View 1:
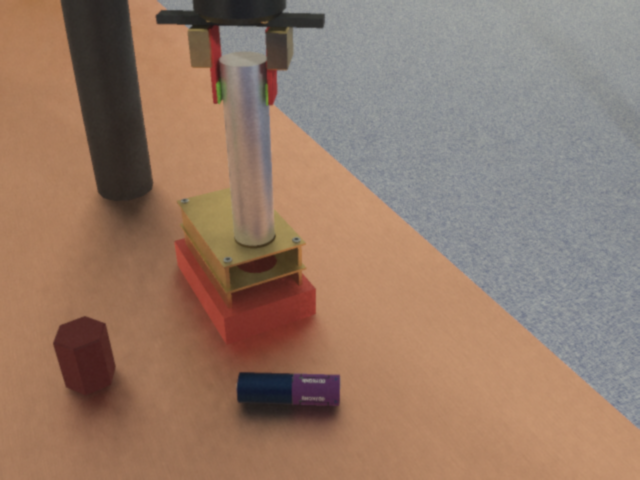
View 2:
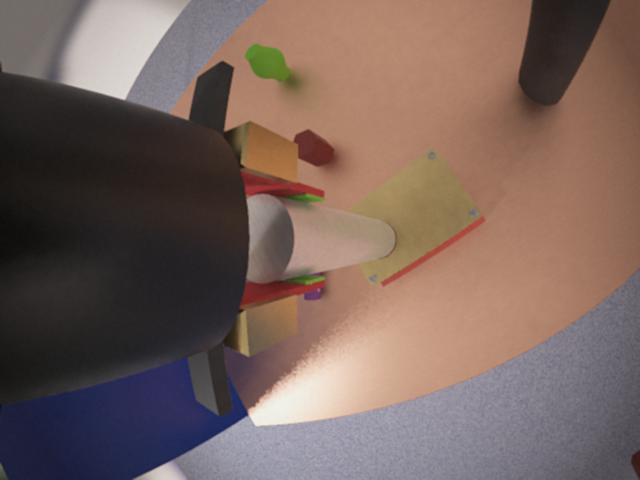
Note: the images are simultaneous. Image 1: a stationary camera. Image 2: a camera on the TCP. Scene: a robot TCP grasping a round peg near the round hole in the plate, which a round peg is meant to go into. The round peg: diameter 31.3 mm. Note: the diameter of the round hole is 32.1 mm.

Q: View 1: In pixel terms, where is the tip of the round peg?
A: (254, 234)

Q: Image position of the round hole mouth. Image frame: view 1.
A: (254, 236)

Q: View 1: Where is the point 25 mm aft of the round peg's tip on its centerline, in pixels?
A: (252, 206)

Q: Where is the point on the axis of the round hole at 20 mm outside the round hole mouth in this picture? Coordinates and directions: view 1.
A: (253, 214)

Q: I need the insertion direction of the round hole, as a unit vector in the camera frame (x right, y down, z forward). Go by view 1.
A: [0.00, 0.83, 0.55]

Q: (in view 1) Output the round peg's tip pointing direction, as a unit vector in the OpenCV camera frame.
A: [0.00, 0.84, 0.55]

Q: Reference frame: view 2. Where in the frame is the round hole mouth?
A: (377, 239)

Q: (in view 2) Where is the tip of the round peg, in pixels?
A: (377, 239)

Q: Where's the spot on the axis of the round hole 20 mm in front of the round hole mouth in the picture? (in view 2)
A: (370, 239)

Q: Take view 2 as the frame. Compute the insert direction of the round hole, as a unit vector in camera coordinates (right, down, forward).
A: [0.47, 0.00, 0.88]

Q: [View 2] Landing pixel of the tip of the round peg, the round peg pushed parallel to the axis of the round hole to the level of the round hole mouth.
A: (377, 239)

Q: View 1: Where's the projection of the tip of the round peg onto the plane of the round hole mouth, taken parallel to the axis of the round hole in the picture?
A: (254, 236)
